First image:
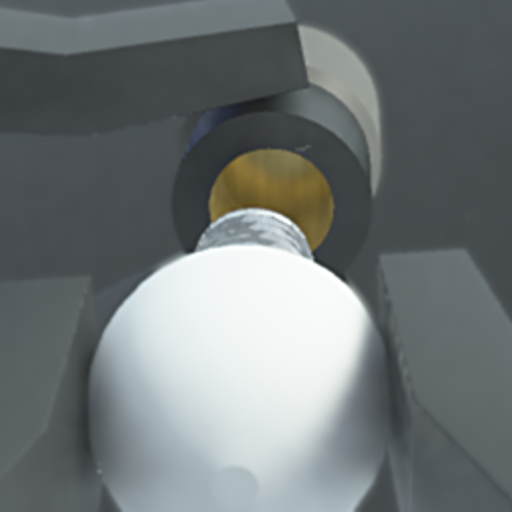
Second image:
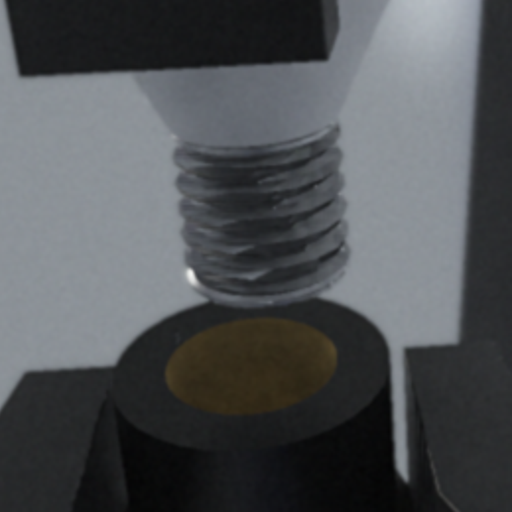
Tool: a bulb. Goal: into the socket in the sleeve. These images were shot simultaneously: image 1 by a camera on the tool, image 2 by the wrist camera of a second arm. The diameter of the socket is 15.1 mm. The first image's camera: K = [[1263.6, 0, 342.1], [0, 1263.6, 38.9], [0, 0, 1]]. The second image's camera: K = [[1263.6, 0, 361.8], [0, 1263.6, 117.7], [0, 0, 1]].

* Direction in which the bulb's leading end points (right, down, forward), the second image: [0.07, 0.94, 0.34]
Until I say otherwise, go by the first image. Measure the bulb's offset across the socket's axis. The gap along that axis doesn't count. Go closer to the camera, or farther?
Closer.
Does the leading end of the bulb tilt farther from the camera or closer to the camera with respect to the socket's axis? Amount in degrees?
Farther, 1 degree
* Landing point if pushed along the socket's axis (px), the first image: (259, 227)
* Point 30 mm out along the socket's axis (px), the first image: (252, 323)
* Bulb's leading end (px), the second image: (269, 272)
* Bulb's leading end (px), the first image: (253, 262)
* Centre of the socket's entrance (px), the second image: (251, 363)
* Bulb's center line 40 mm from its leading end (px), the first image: (236, 456)
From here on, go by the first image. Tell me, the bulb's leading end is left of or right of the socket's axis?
Left
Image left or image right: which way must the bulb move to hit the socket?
Image right
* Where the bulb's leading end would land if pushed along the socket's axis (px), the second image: (278, 374)
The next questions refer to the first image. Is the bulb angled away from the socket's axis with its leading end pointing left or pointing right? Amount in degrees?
Left, 2 degrees
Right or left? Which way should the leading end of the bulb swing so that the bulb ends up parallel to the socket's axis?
Right
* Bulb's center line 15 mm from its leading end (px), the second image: (252, 103)
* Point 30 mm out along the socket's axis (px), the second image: (219, 40)
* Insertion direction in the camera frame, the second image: [0.05, 0.92, 0.38]
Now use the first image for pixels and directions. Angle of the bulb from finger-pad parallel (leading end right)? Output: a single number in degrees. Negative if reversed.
2
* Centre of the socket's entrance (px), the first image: (271, 207)
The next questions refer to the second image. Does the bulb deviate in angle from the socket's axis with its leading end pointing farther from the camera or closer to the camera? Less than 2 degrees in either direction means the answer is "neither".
Closer
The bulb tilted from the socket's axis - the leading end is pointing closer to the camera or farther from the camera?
Closer
